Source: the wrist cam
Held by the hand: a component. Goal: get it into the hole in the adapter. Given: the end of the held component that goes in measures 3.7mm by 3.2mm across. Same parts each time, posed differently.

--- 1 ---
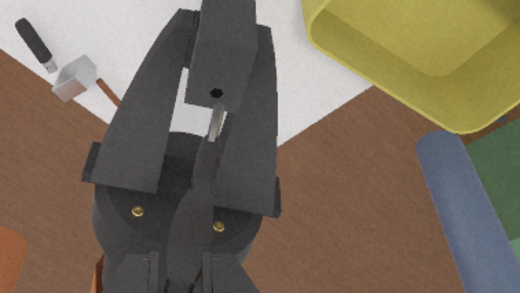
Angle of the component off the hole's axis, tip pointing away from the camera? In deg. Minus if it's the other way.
-13.2

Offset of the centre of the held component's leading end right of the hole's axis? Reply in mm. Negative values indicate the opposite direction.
+1

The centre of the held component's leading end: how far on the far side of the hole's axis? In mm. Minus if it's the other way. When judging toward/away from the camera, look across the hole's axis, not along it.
+3

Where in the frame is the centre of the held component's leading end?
x=219, y=106

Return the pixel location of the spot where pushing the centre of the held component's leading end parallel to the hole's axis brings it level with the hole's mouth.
x=219, y=100

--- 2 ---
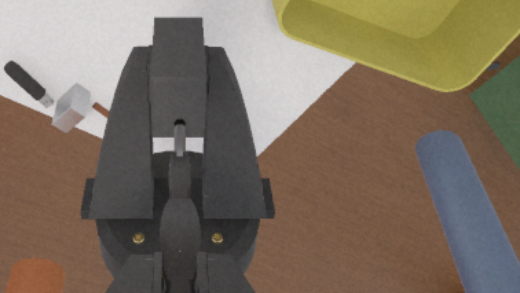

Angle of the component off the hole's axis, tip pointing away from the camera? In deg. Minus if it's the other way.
0.0

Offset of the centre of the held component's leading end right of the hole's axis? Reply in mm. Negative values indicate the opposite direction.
0

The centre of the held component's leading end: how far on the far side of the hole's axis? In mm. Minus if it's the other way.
0

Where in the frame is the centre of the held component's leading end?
x=179, y=127

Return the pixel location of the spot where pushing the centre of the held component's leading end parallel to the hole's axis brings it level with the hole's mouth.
x=179, y=123

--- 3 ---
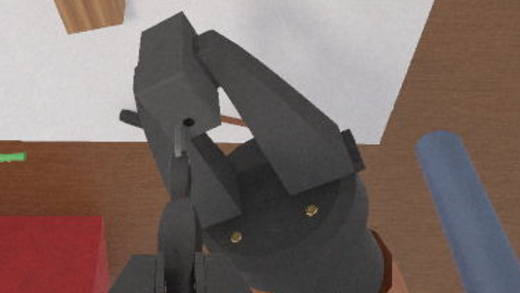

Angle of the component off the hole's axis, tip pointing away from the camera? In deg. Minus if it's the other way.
0.0

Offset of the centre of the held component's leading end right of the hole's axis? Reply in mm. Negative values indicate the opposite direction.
-3

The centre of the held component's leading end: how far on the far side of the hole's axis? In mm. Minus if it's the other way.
+2

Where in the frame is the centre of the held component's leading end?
x=179, y=127

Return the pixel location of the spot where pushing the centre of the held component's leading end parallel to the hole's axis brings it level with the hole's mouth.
x=179, y=127

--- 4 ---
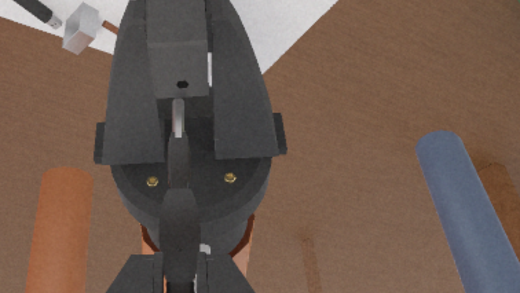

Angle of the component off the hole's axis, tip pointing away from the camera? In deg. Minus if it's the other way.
-0.7

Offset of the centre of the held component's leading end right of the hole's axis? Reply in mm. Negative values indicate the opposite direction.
-1

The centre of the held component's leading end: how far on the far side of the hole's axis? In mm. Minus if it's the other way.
+1

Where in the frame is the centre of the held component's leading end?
x=178, y=101

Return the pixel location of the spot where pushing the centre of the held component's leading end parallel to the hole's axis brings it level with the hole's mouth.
x=178, y=87

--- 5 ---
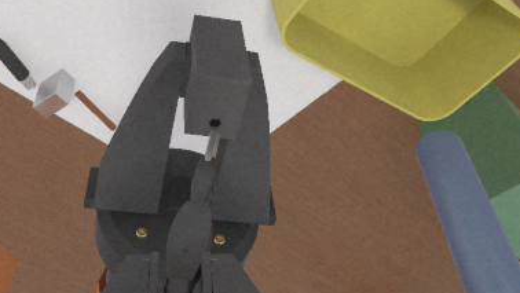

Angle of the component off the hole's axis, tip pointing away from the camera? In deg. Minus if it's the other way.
+3.2

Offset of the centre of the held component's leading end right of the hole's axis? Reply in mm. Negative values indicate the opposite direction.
0

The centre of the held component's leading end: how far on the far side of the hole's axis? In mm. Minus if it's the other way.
+1

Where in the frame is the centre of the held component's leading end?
x=215, y=134

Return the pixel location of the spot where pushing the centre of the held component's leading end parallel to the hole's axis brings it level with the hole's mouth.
x=214, y=126

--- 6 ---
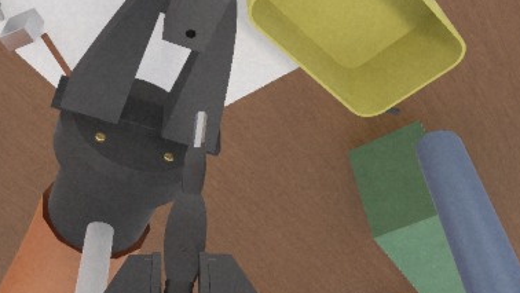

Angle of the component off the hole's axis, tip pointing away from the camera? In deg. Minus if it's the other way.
-7.0

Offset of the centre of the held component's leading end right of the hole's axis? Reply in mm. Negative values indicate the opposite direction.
+4

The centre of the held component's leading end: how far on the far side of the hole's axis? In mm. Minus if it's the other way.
+4

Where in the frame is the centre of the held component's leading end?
x=201, y=114

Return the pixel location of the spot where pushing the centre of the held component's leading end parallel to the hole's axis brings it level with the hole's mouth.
x=200, y=43

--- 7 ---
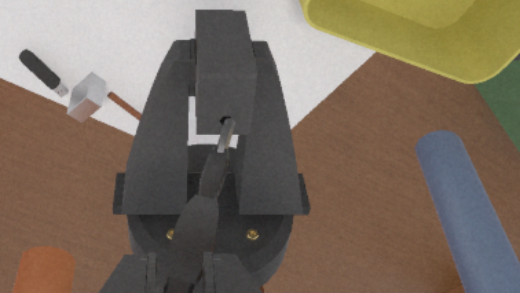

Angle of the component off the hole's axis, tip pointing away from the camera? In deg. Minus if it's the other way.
-1.1

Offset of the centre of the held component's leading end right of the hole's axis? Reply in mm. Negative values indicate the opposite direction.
+1

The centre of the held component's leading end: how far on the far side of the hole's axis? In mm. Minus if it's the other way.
0

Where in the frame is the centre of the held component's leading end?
x=230, y=121

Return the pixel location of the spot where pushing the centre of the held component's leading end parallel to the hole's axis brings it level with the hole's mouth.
x=230, y=120

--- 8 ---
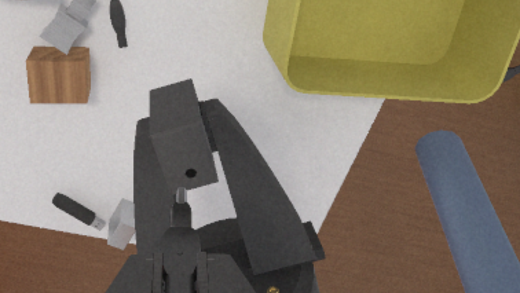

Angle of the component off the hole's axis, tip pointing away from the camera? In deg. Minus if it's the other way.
+13.4

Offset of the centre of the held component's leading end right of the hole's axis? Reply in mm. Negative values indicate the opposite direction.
-4

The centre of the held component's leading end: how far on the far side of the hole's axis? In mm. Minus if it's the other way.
+5

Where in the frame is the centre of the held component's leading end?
x=181, y=191

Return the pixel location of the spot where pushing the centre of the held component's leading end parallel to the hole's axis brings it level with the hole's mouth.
x=181, y=187
